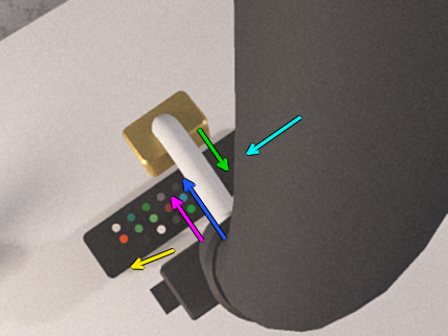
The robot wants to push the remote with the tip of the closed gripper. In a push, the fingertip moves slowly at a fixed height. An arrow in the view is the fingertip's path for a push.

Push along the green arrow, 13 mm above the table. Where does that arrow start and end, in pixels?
From [199, 129] to [226, 168]

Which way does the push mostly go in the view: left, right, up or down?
down

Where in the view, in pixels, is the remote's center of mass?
[179, 200]

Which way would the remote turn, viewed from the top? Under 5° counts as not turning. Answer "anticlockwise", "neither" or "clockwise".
clockwise
